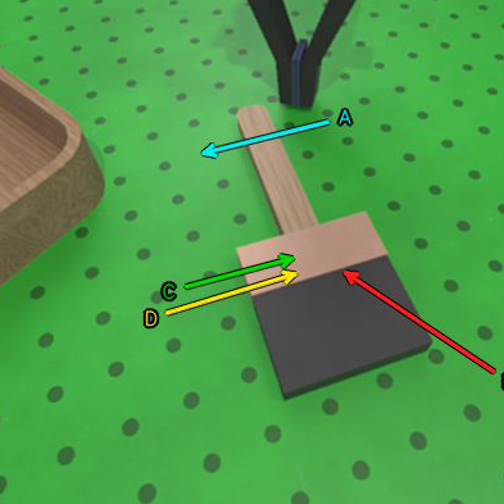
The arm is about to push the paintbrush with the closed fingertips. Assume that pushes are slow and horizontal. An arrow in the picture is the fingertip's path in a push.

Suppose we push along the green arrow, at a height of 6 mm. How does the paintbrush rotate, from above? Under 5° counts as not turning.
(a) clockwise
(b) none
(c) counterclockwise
b
